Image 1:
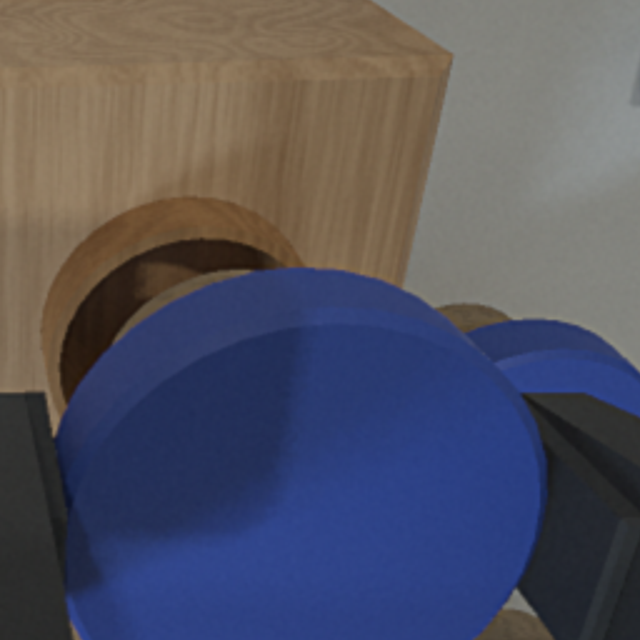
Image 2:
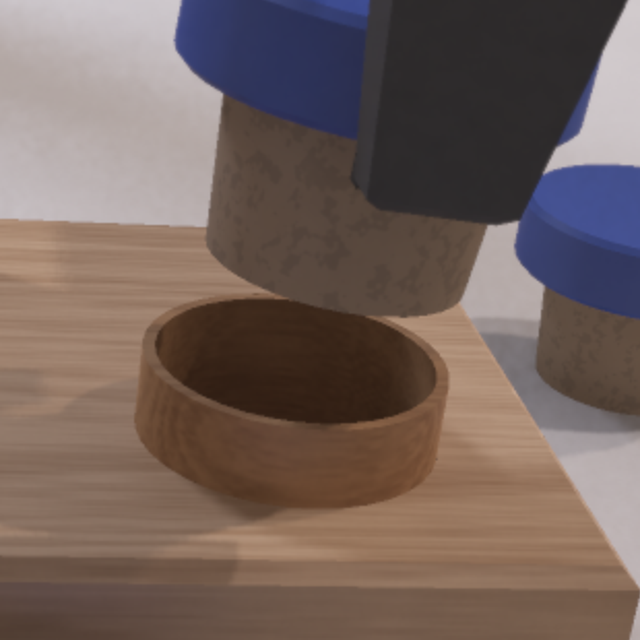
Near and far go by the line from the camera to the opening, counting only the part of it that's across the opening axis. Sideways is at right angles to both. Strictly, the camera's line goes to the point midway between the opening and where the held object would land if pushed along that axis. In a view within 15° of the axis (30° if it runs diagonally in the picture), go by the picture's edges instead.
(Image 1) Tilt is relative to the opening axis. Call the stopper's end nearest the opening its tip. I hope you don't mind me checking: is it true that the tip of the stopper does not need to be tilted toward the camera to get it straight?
No
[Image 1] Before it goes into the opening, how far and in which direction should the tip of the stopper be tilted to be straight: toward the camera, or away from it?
4.8° toward the camera
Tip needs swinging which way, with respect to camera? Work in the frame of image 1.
Toward the camera.
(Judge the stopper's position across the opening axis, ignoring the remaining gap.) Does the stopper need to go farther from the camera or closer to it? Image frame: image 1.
Farther from the camera, by 1.6 mm.
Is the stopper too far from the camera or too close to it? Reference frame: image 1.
Too close to the camera, by 1.6 mm.
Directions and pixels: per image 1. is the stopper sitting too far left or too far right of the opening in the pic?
too far right
